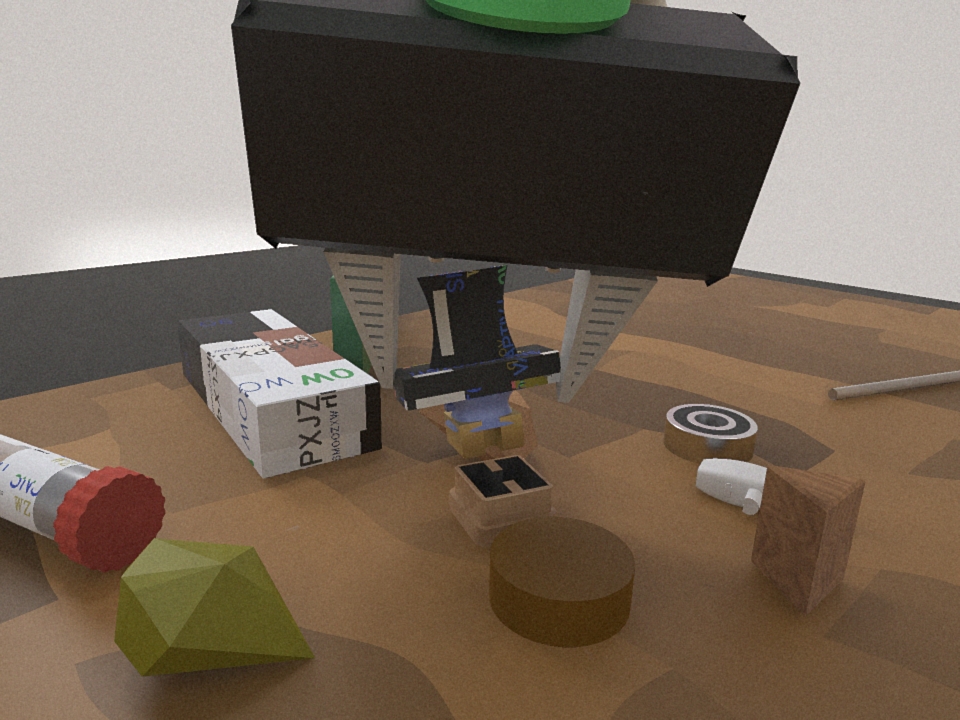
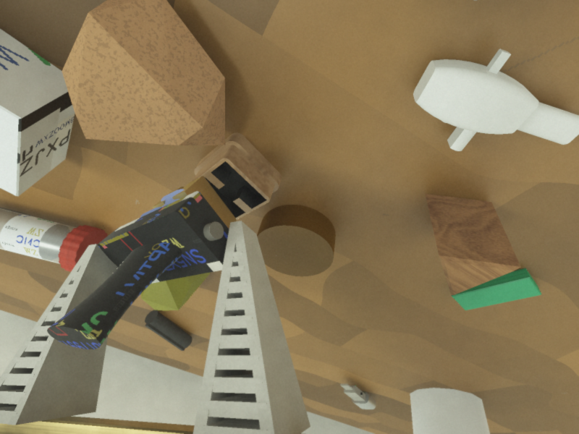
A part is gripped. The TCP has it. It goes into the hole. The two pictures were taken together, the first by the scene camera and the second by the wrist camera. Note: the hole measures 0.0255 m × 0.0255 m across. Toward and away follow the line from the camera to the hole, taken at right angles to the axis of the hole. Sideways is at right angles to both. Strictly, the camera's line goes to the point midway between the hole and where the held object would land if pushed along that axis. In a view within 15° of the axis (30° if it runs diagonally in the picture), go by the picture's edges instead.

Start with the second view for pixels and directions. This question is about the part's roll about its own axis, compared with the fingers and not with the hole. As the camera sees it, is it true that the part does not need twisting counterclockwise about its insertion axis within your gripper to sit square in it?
Yes
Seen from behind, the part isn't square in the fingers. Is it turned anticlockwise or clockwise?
anticlockwise
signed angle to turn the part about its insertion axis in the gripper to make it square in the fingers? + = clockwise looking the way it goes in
+15°
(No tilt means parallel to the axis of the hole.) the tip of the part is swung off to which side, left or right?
right
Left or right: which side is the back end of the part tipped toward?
Left
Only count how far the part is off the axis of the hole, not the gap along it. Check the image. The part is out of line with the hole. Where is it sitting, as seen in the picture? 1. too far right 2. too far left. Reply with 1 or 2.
2
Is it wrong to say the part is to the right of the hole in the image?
Yes
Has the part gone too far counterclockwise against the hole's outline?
No
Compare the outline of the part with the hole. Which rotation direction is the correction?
Counterclockwise
